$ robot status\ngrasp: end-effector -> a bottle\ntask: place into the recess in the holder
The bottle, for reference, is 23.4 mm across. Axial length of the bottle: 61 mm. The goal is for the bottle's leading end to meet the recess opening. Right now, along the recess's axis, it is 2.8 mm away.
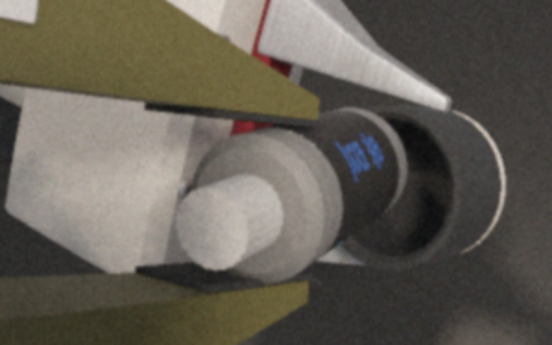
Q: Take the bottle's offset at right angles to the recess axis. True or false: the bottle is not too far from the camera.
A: False
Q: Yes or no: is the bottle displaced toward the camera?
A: No
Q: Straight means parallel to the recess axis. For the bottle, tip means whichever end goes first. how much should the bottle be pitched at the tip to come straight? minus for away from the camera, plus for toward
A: +12°
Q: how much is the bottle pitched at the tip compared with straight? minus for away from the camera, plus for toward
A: -12°
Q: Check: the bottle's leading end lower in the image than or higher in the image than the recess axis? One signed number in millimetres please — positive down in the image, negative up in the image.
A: -5.3
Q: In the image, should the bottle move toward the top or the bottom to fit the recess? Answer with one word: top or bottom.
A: bottom
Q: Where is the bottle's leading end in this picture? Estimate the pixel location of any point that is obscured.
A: [355, 164]
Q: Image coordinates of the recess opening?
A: [386, 187]
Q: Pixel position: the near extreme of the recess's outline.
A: [448, 183]
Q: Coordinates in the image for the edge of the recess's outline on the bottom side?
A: [392, 257]
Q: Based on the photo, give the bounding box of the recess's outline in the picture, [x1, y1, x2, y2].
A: [328, 118, 448, 257]
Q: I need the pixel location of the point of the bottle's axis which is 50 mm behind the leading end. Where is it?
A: [246, 213]
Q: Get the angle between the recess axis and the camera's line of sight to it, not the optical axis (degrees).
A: 30 degrees
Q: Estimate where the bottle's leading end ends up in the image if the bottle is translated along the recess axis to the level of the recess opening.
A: [362, 163]
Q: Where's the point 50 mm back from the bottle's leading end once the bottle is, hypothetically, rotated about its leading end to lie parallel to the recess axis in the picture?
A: [188, 169]
